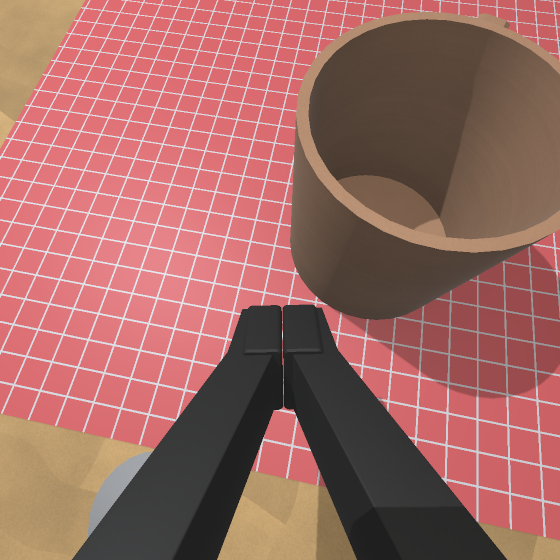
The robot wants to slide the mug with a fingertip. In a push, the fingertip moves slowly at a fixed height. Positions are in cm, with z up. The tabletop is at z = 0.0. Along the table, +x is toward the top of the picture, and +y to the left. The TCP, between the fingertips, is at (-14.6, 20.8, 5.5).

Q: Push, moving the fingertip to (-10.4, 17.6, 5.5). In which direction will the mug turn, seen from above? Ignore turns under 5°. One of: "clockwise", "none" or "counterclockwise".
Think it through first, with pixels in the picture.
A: The push goes from (282, 334) to (373, 213).
In the picture, it goes mostly up.
The center of mass is at (395, 196). Projected to the push's height, it's at (414, 165).
The push's line passes through the center of mass.
Pushing up, through the center of mass, slides it with almost no turn.
Answer: none
